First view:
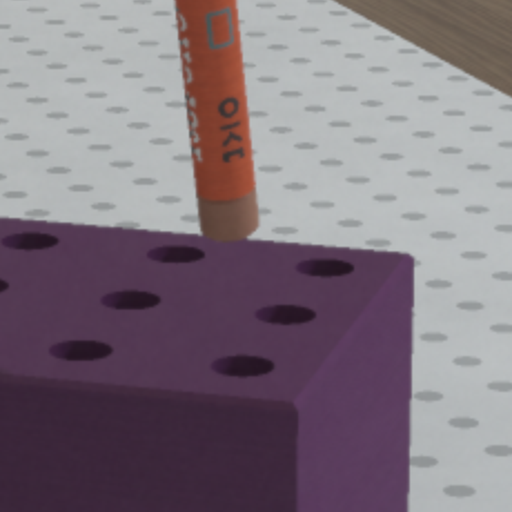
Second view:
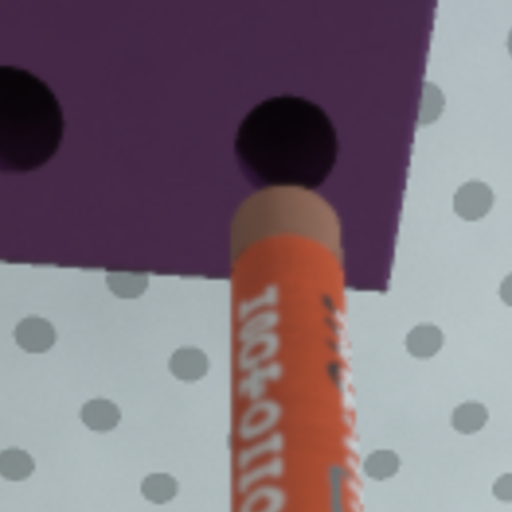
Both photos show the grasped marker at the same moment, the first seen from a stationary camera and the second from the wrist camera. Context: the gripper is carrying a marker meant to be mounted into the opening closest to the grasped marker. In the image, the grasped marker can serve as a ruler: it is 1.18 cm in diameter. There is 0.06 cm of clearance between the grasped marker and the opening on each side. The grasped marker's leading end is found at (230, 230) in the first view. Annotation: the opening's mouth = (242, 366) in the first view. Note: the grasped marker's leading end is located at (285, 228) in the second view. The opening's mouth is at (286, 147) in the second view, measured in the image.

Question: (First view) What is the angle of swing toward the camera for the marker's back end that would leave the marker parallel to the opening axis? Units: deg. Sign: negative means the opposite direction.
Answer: -11
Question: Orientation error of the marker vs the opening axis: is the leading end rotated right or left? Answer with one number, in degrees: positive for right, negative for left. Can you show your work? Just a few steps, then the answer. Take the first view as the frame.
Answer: Leading end at (230, 230)
30 mm back along its center line: (215, 93)
If it were straight, that would be at (231, 82)
The difference has a component of 15.6 px left
At about 5.17 px/mm, that's 15.6 / 5.17 = 3.0 mm
Its back end leans asin(3.0 / 30) = 6° that way, so its leading end points right
So: 6
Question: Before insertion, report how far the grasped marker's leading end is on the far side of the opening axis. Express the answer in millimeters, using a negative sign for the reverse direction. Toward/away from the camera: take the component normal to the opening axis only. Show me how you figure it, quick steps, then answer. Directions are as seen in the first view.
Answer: The first view: leading end at (230, 230), opening at (242, 366)
The second view: leading end at (285, 228), opening at (286, 147)
Let g be the gap along the axis, d the offset away from the first view's camera, and s the offset to the right in the first view
s ≈ -2.7 mm
In the first view it looks 26.7 mm out along the axis: 0.94 g + 0.33 d = 26.7
In the second view it looks 7.9 mm out along the axis: 0.35 g - 0.93 d + 0.11 s = 7.9
Solving: g = 27.8 mm, d = 1.7 mm
So: 1.7
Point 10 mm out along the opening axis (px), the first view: (243, 318)
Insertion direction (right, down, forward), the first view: [-0.02, 0.96, 0.29]
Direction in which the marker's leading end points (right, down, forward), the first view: [0.07, 0.88, 0.47]
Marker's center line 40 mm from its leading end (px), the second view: (295, 487)
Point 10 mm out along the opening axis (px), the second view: (294, 177)
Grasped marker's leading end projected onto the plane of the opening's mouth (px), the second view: (263, 139)
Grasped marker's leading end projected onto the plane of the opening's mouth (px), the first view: (229, 363)
